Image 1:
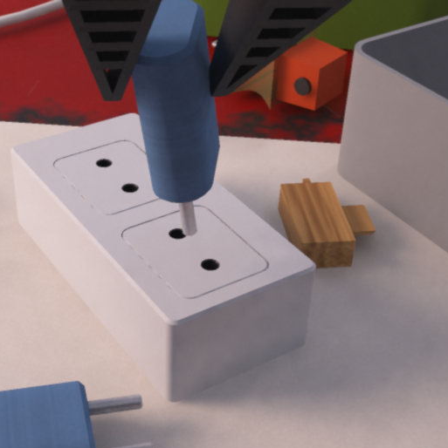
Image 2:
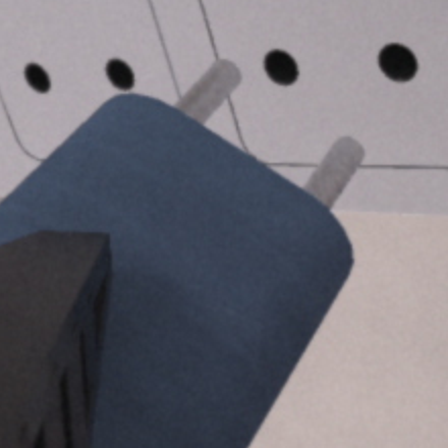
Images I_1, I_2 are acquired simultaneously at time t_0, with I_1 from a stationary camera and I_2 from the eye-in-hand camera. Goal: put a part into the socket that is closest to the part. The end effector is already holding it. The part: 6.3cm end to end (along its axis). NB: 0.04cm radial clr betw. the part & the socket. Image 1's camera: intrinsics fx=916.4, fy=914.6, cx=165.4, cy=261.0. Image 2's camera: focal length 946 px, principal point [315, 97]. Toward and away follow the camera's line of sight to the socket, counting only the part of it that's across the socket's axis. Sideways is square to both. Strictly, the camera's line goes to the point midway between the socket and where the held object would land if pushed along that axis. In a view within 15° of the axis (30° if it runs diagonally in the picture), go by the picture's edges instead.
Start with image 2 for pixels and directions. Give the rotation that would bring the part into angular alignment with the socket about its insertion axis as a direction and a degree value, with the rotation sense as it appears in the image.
anticlockwise 40 deg
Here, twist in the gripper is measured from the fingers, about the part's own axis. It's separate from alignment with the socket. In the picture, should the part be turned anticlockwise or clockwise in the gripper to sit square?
anticlockwise
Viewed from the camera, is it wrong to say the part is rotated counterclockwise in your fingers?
Yes
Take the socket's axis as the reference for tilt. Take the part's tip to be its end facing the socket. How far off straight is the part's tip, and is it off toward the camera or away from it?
6°, toward the camera
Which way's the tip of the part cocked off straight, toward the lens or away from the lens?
Toward
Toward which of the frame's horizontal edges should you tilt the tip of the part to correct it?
Toward the bottom edge
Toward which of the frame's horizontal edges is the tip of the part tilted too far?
Toward the top edge
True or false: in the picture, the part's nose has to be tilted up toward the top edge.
False
